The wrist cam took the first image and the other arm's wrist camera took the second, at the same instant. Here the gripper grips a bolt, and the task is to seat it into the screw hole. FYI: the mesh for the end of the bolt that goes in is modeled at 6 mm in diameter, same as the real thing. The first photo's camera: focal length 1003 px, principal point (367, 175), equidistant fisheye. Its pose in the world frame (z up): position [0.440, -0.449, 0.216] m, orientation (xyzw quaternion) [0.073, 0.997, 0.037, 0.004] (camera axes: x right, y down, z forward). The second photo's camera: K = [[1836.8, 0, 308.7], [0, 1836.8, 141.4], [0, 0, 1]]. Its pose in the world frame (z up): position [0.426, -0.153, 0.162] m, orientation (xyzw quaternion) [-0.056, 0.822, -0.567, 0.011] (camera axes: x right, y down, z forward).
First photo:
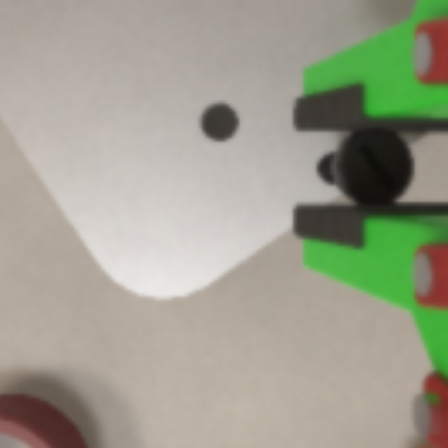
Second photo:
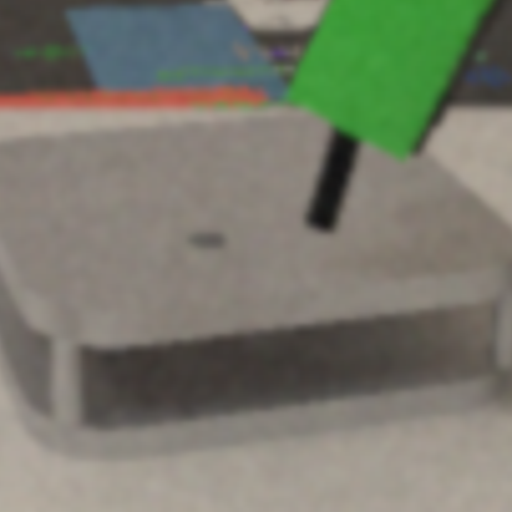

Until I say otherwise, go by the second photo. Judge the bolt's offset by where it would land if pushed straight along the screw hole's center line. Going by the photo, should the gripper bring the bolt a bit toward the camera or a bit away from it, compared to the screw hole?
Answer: A bit away from the camera, 13.4 mm.

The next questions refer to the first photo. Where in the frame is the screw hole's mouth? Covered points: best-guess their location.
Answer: (219, 122)

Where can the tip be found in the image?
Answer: (332, 168)

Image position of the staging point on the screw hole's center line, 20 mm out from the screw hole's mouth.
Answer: (201, 124)

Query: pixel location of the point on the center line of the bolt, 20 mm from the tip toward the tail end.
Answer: (354, 167)

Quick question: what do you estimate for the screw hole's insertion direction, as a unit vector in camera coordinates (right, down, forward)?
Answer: [0.00, -0.07, 1.00]

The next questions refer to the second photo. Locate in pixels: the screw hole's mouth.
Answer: (209, 240)

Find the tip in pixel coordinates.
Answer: (319, 225)

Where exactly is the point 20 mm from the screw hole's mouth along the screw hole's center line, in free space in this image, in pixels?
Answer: (212, 135)

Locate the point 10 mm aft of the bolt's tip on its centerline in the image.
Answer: (335, 172)

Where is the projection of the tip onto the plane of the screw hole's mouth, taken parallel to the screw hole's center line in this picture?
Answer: (316, 276)

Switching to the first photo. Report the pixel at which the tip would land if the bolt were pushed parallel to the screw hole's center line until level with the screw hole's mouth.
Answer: (334, 165)

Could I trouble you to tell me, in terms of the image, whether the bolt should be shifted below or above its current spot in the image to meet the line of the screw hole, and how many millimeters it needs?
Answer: Above, 8.1 mm

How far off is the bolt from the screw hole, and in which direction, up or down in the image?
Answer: 8.1 mm down
